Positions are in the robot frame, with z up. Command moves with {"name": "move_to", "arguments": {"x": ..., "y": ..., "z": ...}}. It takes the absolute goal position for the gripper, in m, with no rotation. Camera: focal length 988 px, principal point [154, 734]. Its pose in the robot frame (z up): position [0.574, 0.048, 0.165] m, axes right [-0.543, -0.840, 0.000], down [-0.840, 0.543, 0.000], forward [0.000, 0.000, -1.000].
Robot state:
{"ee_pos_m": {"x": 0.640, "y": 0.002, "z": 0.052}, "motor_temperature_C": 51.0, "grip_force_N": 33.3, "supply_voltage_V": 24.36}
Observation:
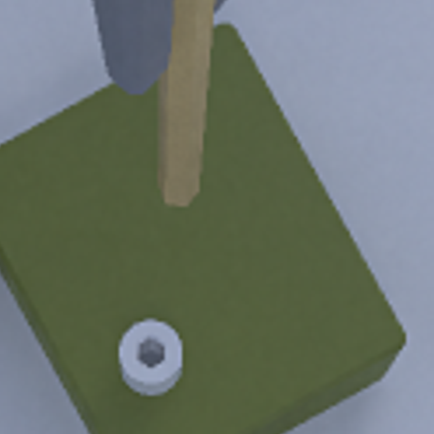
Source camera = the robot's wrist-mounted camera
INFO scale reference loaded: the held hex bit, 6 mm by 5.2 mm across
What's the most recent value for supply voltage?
24.36 V
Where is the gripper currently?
{"x": 0.640, "y": 0.002, "z": 0.052}
